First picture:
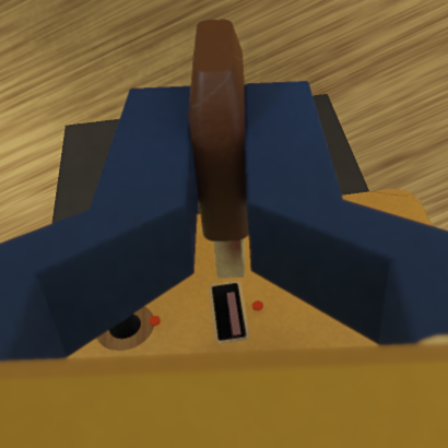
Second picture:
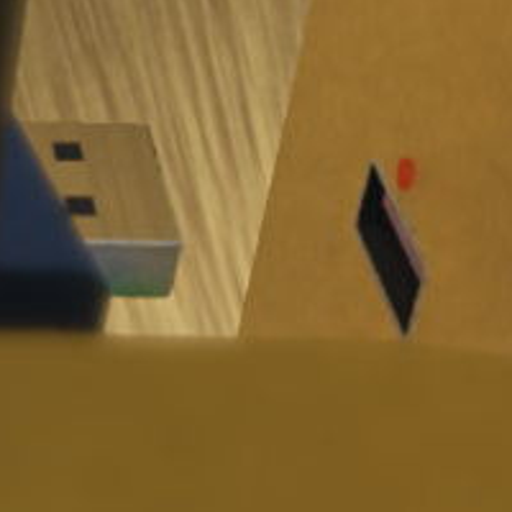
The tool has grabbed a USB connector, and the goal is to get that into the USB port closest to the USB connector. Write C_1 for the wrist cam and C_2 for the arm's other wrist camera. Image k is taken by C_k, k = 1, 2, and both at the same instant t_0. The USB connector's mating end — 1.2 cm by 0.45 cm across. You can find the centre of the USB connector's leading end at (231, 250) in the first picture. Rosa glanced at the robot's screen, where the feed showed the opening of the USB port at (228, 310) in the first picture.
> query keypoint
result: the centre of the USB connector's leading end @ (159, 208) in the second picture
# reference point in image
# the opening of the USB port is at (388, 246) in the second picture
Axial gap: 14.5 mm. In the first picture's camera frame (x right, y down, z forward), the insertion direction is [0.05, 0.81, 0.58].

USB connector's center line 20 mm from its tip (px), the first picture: (223, 161)
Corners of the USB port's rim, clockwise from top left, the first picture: (211, 286), (237, 282), (246, 337), (218, 341)
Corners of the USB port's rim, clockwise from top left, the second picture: (372, 160), (425, 270), (405, 339), (356, 224)
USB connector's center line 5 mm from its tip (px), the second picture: (79, 206)
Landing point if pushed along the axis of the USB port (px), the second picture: (392, 221)
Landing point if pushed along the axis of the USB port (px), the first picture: (236, 307)

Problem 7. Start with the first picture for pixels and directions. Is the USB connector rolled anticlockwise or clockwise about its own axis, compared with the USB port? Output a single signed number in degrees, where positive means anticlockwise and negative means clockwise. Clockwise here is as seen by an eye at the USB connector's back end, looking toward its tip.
-6.9

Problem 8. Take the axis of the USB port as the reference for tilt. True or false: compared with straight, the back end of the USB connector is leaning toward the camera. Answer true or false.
true

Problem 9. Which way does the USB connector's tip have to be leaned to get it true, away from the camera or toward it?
Toward

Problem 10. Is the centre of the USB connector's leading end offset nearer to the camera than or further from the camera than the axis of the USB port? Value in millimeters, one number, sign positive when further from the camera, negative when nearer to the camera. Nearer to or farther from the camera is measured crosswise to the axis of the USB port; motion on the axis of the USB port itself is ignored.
0.5
